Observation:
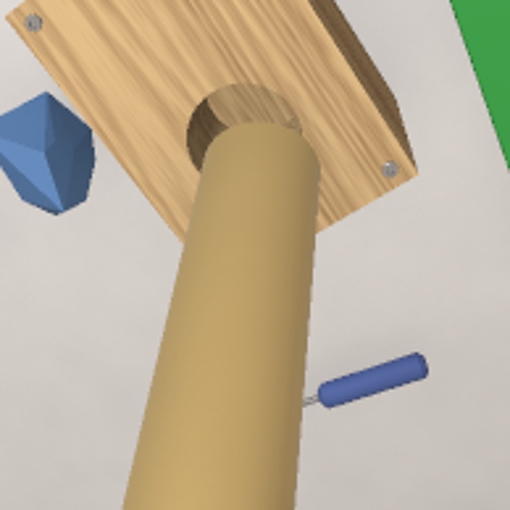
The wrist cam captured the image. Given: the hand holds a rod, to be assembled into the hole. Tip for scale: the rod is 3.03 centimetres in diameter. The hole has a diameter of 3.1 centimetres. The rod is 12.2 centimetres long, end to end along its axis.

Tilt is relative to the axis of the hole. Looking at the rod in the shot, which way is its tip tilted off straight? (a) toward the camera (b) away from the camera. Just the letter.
a
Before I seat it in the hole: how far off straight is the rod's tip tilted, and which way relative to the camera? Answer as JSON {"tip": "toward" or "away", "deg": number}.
{"tip": "toward", "deg": 16}
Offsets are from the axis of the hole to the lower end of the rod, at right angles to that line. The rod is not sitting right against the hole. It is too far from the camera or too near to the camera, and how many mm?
Too far from the camera, by 4 mm.
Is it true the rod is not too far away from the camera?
No
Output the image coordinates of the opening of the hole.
(244, 140)
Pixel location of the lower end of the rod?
(262, 167)
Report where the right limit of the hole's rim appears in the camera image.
(302, 149)
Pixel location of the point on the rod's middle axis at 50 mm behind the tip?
(240, 307)
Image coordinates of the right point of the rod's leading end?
(314, 175)
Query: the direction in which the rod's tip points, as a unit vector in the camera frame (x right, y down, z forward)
[0.13, -0.69, 0.71]
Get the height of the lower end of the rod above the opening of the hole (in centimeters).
0.8 cm
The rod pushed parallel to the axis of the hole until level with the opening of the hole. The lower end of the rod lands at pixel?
(263, 156)
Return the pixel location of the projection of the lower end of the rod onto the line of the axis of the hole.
(242, 151)
